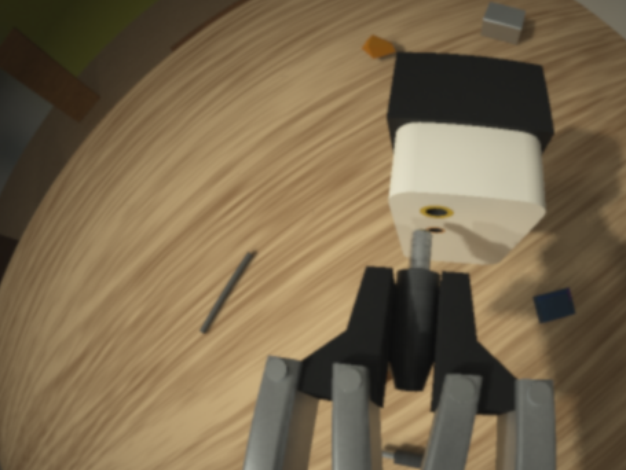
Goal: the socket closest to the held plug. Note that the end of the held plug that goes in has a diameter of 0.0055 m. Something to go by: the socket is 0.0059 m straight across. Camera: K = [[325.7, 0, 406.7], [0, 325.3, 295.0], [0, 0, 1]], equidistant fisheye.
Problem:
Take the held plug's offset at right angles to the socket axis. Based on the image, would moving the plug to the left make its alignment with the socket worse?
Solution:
Yes
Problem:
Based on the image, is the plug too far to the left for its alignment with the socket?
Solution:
Yes
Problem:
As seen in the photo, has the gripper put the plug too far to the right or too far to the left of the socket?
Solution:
It has put it too far to the left.
